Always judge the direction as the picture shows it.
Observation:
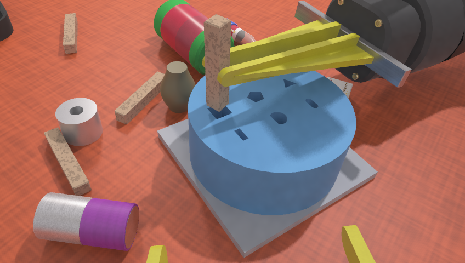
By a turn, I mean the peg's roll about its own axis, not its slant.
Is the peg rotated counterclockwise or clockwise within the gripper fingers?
Counterclockwise
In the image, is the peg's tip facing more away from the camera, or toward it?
Away
